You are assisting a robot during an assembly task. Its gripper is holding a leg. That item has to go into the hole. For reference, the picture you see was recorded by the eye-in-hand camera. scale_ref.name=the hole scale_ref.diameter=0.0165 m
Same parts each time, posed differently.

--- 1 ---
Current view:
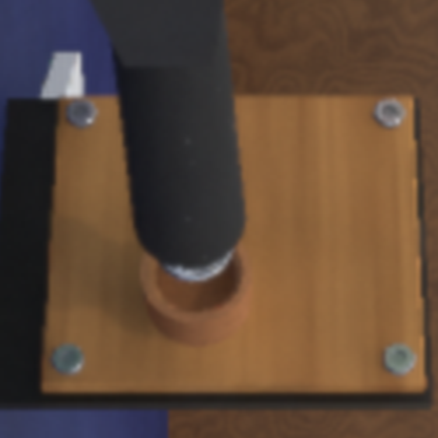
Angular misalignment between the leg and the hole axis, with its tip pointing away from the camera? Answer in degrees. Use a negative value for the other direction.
0.0

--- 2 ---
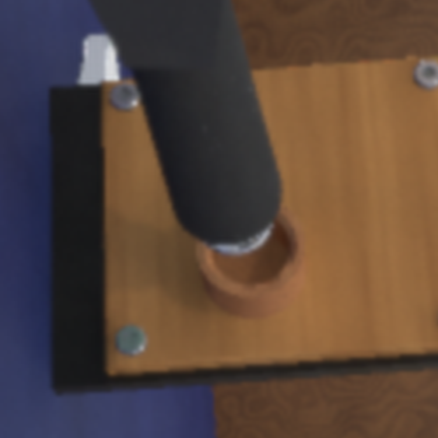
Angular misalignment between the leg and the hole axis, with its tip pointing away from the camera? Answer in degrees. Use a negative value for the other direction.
1.5
